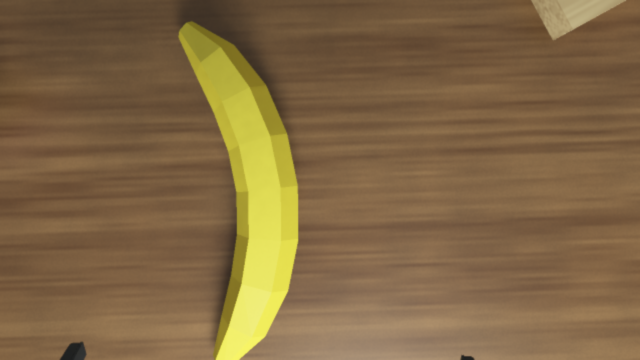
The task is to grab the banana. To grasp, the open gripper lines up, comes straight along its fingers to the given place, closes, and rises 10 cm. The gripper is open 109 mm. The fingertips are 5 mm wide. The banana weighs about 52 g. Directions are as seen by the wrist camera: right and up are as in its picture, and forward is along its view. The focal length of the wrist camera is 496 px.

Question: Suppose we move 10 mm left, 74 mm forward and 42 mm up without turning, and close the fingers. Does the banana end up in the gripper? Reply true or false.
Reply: true

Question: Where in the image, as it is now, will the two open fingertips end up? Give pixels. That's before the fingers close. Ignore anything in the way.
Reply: (142, 194) and (390, 204)

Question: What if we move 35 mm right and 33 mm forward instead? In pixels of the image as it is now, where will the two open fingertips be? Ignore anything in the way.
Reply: (228, 316) and (532, 327)

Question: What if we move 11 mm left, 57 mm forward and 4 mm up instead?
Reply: (124, 289) and (392, 299)

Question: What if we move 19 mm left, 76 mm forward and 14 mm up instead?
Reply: (123, 258) and (368, 267)

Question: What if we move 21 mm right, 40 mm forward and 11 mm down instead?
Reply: (192, 341) and (484, 351)

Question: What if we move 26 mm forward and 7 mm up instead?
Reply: (121, 301) and (438, 313)

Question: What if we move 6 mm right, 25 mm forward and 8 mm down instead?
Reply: (138, 345) and (457, 356)
